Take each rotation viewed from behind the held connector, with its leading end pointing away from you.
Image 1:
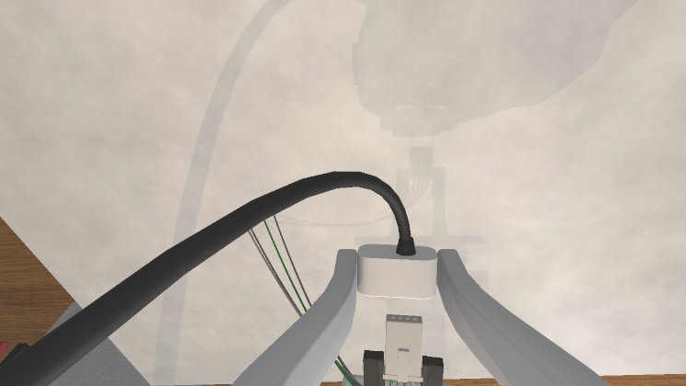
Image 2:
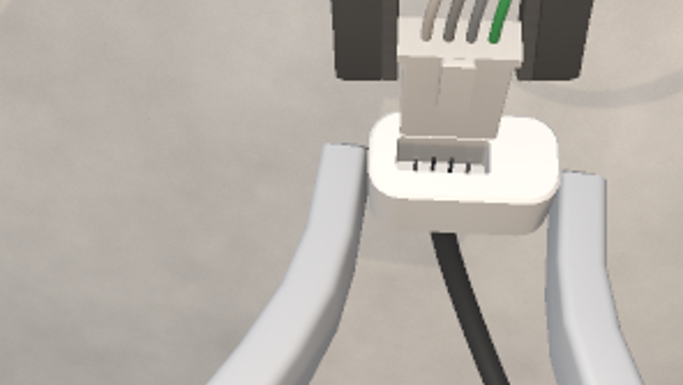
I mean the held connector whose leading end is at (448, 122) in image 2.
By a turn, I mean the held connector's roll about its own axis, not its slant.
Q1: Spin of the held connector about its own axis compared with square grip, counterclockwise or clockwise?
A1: clockwise
